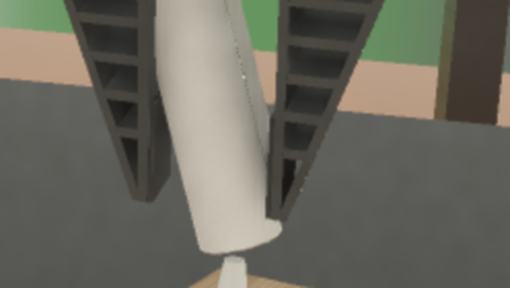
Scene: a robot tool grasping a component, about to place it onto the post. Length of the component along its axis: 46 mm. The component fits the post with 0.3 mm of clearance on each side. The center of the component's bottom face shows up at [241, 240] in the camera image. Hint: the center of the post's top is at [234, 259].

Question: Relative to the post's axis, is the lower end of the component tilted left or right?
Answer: right

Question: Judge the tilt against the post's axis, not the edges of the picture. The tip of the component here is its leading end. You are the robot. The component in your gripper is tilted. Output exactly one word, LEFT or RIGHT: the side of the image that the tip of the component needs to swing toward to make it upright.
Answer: LEFT

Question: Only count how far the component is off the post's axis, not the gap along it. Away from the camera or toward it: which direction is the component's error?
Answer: Away from the camera.

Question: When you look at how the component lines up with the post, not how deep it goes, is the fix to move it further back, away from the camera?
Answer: No

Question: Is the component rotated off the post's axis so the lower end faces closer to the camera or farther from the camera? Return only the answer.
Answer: closer

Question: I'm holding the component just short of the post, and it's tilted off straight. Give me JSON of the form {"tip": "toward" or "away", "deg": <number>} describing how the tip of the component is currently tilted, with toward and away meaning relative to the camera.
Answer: {"tip": "toward", "deg": 3}
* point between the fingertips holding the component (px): [216, 196]
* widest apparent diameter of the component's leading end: 84 px
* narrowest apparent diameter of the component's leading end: 21 px
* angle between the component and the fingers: 20 deg
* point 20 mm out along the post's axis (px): [243, 141]
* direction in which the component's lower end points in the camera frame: [0.25, 0.96, 0.11]
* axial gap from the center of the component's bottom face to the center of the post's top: 2 mm
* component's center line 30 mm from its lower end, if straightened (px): [254, 63]
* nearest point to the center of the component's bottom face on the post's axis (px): [235, 246]
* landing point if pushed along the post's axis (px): [240, 252]
